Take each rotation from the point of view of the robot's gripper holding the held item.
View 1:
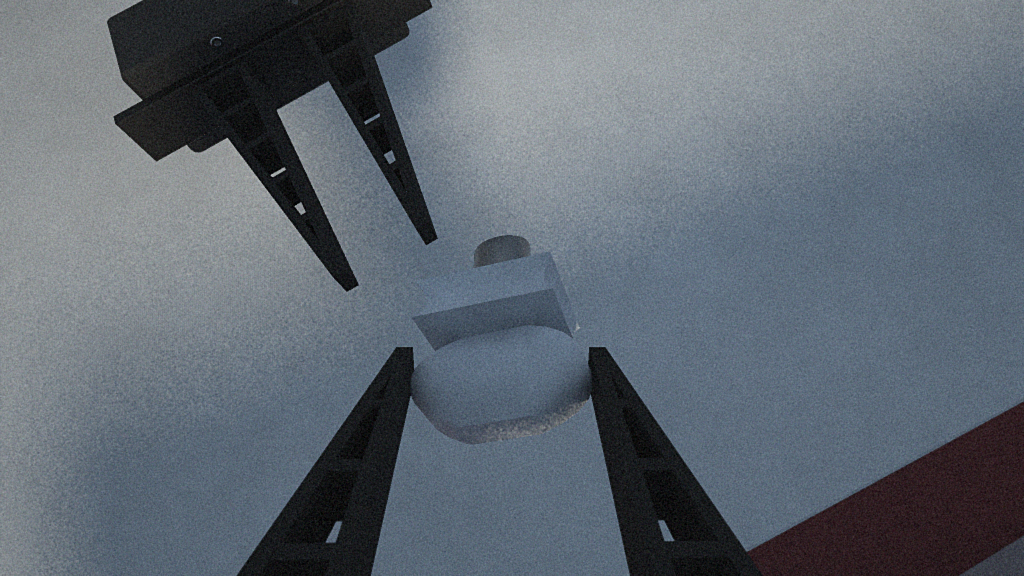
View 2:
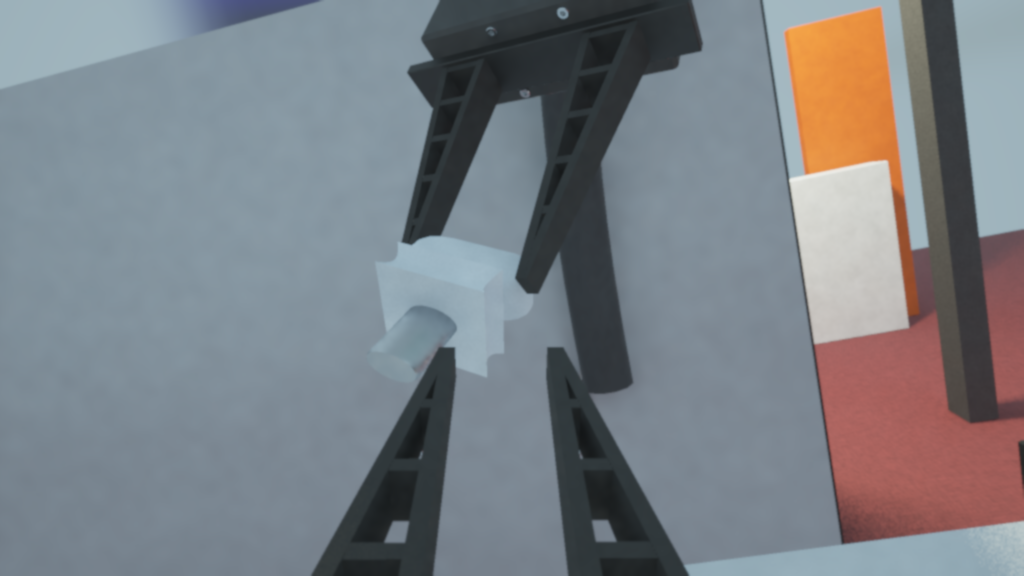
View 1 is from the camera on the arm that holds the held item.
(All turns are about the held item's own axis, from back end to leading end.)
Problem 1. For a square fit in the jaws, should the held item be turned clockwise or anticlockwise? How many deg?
18° clockwise

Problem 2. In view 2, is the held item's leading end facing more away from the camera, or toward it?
Toward
